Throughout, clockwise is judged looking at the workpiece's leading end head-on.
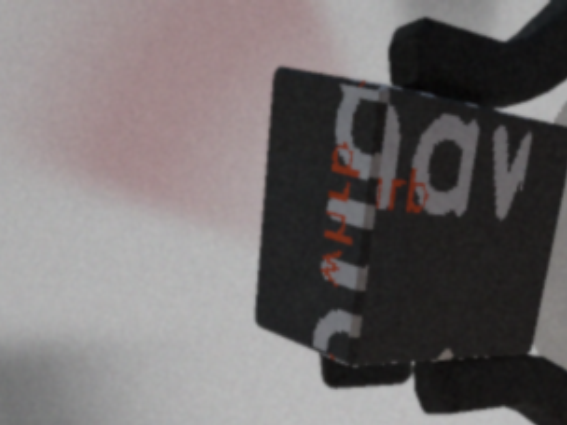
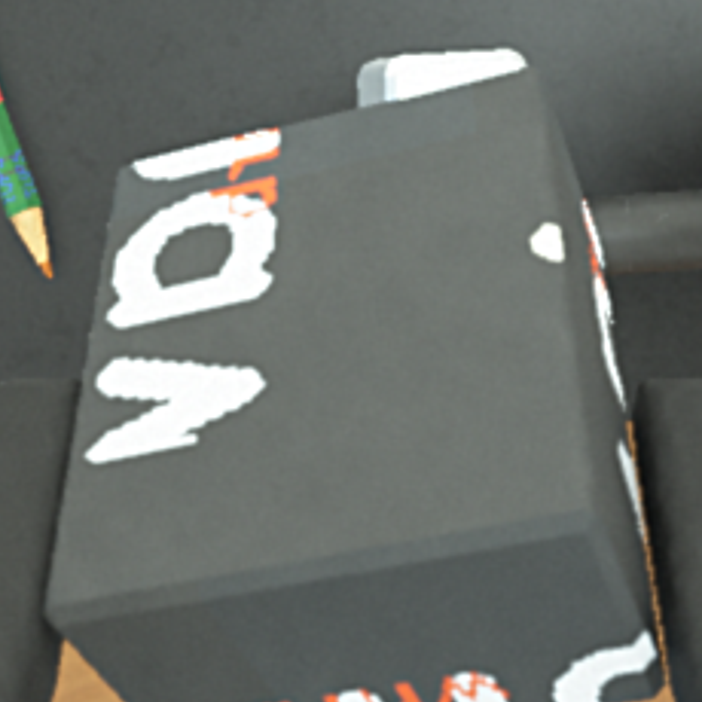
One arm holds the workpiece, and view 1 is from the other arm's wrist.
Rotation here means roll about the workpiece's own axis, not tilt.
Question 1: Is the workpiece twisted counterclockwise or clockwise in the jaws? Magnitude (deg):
18° clockwise
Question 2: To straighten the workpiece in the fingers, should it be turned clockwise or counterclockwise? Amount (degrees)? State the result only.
18° counterclockwise
